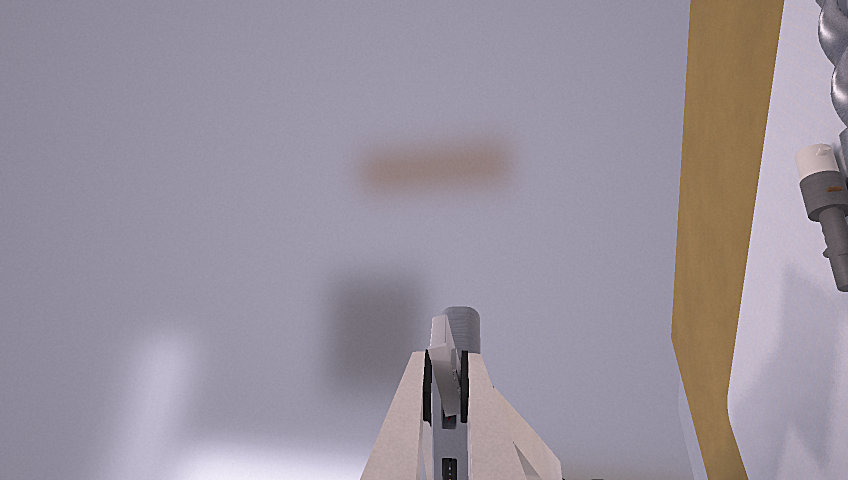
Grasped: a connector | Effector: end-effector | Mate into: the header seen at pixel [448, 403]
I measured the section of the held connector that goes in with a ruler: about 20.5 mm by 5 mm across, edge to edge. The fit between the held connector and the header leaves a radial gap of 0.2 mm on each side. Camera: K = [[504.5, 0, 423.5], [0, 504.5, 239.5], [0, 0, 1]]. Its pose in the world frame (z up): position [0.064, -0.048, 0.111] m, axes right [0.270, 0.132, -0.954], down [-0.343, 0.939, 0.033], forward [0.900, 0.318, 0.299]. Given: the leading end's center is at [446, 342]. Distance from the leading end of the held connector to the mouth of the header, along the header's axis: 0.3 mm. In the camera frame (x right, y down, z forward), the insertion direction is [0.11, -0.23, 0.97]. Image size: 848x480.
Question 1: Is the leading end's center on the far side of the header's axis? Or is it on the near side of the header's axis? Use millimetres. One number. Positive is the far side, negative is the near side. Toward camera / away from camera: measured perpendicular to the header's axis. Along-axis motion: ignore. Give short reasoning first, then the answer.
Leading end at [446, 342], header at [448, 403]
Gap along the axis ≈ 0.3 mm
Pushed straight in, it lands at [446, 342]
Its miss has a component of 59.7 px to the near side
Scale that way ≈ 2.6 px/mm
Offset = 59.7 / 2.6 = 23.0 mm
So: -23.0

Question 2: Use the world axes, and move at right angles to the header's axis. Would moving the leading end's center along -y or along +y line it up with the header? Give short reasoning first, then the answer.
Move right ≈ 3.3 mm, along [0.15, 0.22, -0.96]
Move to the far side ≈ 23.0 mm, along [-0.15, 0.97, 0.20]
y: 3.3 × 0.22 + 23.0 × 0.97 = 23.0 mm
So: +y

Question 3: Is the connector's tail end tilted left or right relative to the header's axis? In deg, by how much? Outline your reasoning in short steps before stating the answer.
Leading end at [446, 342]
20 mm back along its center line: [446, 369]
If it were straight, that would be at [442, 370]
The difference has a component of 3.4 px right
At about 3.27 px/mm, that's 3.4 / 3.27 = 1.0 mm
Its tail end leans asin(1.0 / 20) = 3° that way, so its leading end points left
So: Right, 3°

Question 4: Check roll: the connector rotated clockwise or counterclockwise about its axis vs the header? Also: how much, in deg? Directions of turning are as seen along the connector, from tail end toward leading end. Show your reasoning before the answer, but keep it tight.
Across its leading end, its midline runs from [439, 344] to [453, 341]
Matched to the header, that would run from [439, 342] to [453, 342]
So it's rolled about 13° counterclockwise
So: Counterclockwise, 13°

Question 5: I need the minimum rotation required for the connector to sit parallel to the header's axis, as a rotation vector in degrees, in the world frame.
[0, 3, 0]

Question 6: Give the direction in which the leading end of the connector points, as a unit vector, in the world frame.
[0.96, 0.12, 0.24]

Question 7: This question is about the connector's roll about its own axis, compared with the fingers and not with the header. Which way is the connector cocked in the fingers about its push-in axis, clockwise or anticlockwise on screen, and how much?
anticlockwise, 15°

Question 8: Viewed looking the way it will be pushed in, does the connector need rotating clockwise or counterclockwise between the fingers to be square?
clockwise

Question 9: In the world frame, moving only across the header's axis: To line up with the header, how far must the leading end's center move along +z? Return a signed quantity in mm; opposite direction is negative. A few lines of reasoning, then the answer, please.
Move right ≈ 3.3 mm, along [0.15, 0.22, -0.96]
Move to the far side ≈ 23.0 mm, along [-0.15, 0.97, 0.20]
z: 3.3 × -0.96 + 23.0 × 0.2 = 1.4 mm
So: 1.4

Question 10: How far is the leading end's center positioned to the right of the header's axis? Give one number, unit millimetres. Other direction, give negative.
-3.3

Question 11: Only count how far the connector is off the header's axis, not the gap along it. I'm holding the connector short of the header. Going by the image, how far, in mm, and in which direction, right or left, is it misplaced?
3.3 mm, left

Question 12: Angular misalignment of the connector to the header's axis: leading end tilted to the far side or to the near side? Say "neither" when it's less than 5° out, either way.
neither

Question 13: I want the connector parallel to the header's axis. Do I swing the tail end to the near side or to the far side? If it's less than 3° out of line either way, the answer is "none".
none

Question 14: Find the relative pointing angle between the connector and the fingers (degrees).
20°

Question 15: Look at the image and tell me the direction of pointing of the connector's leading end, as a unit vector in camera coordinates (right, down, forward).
[0.05, -0.21, 0.98]

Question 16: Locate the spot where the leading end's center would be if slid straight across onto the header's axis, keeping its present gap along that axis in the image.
[448, 403]
